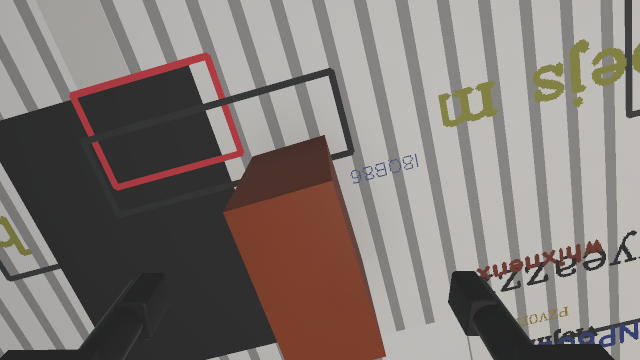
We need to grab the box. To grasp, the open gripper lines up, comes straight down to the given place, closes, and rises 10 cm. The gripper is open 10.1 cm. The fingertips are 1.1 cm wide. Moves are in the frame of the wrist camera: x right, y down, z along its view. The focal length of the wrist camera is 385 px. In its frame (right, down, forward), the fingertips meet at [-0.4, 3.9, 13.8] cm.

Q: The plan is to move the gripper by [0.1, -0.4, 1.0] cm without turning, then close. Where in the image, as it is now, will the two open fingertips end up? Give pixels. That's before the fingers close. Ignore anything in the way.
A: [179, 271] and [443, 269]

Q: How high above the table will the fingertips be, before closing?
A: 6.2 cm

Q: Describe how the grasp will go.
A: It's held firmly, and lifts cleanly.
